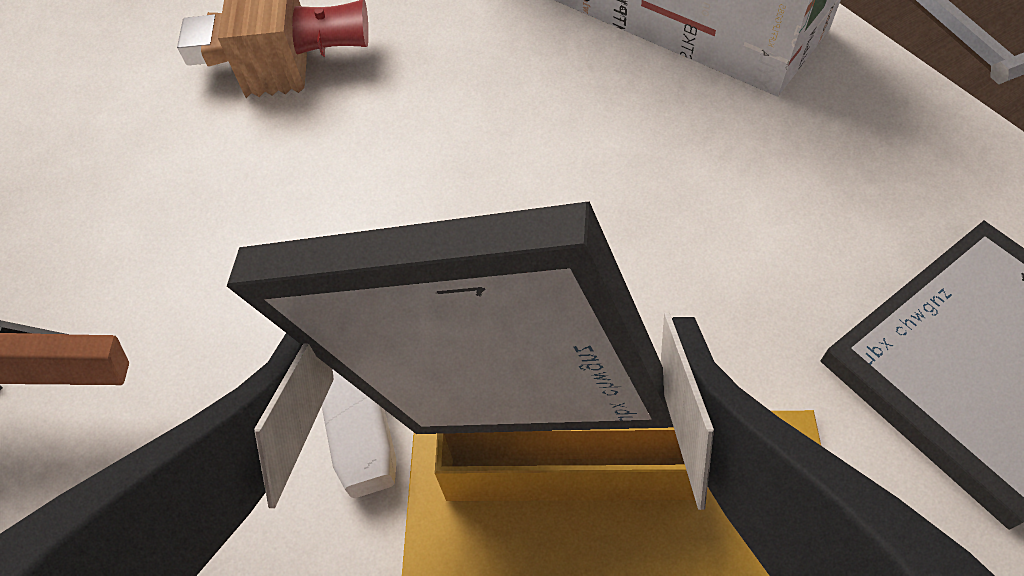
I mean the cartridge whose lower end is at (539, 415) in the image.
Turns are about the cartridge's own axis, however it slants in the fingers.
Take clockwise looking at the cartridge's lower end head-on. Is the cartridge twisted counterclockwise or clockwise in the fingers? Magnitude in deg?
5° counterclockwise
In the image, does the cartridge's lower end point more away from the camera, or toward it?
away
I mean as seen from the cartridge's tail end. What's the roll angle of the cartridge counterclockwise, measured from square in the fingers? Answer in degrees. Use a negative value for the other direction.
-5
